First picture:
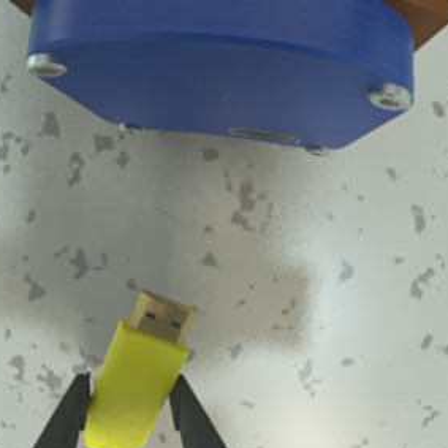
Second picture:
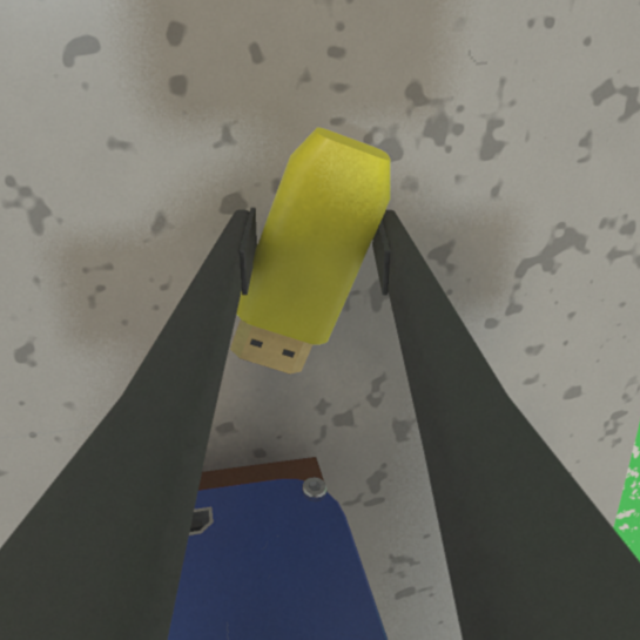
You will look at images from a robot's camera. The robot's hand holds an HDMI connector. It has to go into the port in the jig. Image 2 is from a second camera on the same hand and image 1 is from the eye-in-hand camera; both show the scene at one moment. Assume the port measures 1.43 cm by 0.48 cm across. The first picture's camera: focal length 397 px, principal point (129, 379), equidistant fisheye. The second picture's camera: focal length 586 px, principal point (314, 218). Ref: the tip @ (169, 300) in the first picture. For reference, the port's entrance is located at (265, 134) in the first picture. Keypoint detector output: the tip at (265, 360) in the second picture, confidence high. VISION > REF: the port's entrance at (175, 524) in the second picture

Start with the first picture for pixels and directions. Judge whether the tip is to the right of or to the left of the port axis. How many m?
0.0171 m left

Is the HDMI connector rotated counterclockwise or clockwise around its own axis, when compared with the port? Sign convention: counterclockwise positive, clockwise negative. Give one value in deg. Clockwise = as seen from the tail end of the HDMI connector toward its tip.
-14

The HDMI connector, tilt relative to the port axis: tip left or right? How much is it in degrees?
16° right

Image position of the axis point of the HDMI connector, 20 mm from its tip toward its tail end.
(138, 373)

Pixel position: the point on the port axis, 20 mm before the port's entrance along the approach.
(256, 221)

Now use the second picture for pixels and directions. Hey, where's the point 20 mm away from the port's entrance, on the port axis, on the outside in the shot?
(173, 451)

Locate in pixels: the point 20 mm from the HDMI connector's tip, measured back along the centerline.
(302, 269)

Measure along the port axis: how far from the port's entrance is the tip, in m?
0.0409 m

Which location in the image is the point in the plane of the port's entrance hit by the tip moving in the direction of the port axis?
(257, 517)

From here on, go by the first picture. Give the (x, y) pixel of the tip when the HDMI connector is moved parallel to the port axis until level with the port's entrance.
(186, 124)
